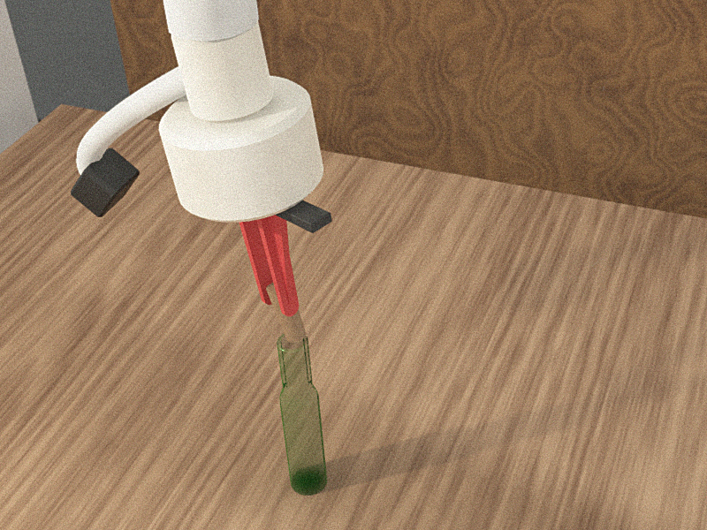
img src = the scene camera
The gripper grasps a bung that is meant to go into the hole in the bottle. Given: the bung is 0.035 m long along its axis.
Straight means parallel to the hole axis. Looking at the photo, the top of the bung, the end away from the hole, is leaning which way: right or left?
left
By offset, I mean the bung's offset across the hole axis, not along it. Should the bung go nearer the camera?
Yes
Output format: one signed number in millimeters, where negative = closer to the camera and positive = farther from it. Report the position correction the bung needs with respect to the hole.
-1.5
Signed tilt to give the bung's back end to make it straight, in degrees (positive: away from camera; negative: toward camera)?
-13°
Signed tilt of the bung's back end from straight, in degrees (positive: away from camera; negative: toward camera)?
+13°
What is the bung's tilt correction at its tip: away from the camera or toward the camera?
The tip needs 13° away from the camera.
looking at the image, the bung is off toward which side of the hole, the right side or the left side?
the right side
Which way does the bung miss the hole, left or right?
right
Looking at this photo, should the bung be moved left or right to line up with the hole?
It should be moved left.
